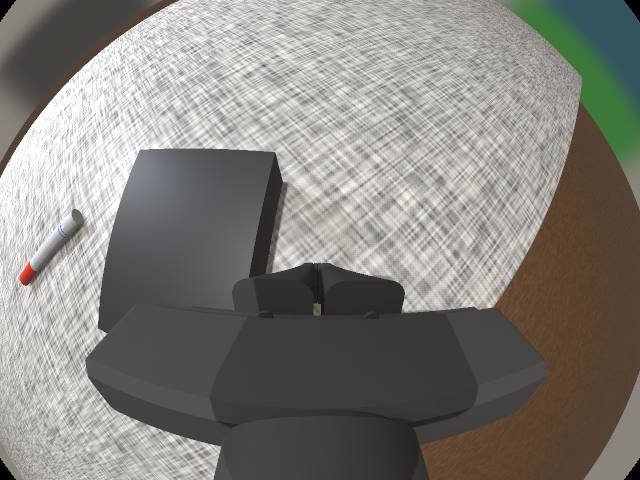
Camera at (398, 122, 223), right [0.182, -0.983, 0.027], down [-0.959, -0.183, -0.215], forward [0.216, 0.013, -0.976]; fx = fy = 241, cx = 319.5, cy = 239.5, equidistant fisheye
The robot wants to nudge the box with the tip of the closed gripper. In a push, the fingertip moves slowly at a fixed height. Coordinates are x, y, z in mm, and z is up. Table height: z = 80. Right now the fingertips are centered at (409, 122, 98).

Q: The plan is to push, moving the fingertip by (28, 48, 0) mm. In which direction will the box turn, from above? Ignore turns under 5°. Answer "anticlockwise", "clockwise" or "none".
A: anticlockwise

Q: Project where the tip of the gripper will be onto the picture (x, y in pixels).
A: (243, 206)
